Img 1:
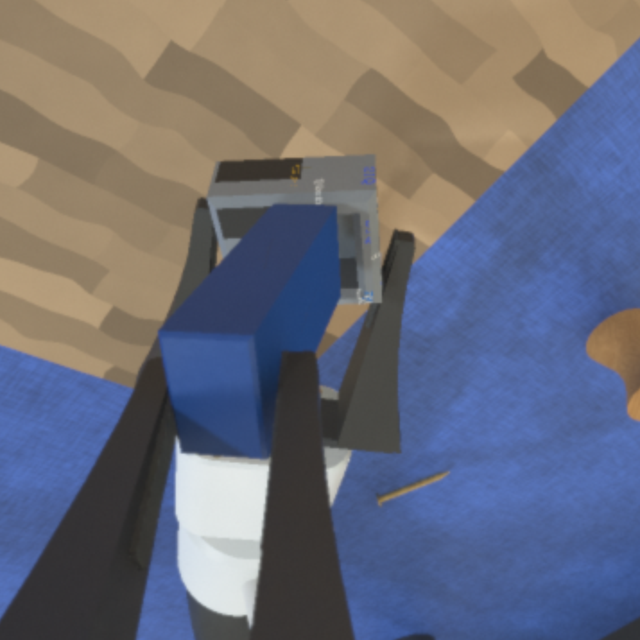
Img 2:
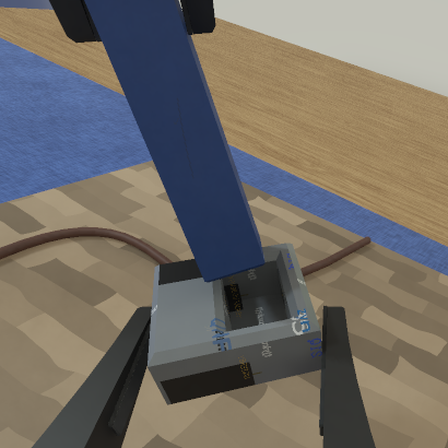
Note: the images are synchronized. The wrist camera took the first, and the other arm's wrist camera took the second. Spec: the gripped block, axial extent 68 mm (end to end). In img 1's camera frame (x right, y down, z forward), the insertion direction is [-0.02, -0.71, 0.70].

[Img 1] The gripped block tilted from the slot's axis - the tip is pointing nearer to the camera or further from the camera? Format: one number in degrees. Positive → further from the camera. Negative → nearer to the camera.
17
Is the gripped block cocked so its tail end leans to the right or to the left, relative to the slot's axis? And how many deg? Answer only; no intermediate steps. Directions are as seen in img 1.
left, 11°
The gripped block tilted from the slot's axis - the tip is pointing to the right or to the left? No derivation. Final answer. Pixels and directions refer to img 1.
right
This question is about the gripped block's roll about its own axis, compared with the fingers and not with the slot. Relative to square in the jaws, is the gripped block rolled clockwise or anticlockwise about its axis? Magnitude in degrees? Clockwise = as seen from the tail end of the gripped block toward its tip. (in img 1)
clockwise, 1°
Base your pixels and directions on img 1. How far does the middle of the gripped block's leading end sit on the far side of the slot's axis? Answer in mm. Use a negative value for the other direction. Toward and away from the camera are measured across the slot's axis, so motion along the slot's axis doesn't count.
-6.7
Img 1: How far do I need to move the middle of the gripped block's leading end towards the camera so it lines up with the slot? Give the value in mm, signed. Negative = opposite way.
-6.7
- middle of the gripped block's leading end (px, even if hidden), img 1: [308, 249]
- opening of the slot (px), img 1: [323, 259]
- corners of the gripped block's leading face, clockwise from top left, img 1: [277, 205], [334, 207], [338, 292], [285, 289]
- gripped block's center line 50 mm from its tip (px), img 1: [247, 347]
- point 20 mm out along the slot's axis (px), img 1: [320, 313]
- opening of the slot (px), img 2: [252, 287]
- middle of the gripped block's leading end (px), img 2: [236, 259]
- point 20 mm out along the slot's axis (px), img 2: [239, 225]
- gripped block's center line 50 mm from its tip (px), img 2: [158, 56]
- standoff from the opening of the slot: 4.7 mm
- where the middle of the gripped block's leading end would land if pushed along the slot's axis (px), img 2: [239, 272]
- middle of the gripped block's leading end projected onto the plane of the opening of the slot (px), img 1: [309, 238]
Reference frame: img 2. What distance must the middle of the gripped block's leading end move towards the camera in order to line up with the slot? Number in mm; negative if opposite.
7.3
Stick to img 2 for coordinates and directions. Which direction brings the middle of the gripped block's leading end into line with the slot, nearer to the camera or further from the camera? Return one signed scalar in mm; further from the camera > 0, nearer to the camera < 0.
-7.3
